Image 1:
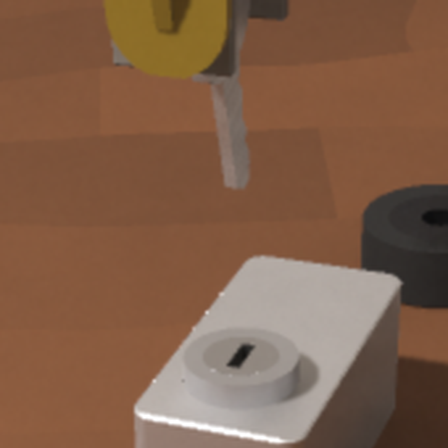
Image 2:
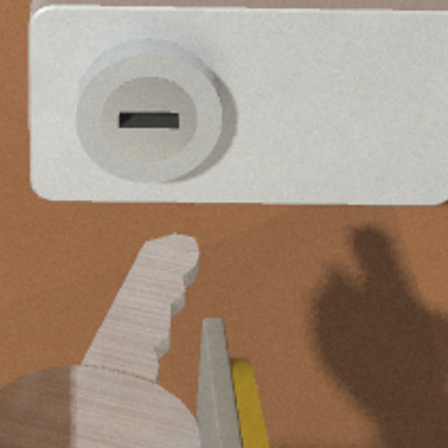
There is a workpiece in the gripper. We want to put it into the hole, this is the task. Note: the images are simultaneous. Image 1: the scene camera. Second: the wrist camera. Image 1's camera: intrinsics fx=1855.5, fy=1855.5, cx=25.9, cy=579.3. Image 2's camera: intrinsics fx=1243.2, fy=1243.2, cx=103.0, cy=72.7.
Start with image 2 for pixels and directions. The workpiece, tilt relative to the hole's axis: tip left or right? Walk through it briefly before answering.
Tip at [184, 243]
30 mm back along its center line: [110, 398]
If it were straight, that would be at [203, 405]
The difference has a component of 91.6 px left
At about 9.54 px/mm, that's 91.6 / 9.54 = 9.6 mm
Its tail end leans asin(9.6 / 30) = 19° that way, so its tip points right
Final answer: Right

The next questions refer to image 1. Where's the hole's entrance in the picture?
[240, 355]

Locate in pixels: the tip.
[240, 183]

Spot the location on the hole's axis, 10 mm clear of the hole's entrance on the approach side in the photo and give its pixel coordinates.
[240, 310]

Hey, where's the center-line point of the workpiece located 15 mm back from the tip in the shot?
[232, 120]

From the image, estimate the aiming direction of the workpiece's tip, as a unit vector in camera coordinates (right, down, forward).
[0.19, 0.57, 0.80]

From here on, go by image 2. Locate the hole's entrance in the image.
[149, 120]

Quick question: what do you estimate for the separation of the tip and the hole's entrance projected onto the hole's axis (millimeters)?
34.4

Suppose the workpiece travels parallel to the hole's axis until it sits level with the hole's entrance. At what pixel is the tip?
[169, 114]

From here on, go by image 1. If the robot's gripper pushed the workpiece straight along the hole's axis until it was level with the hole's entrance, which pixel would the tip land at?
[241, 347]
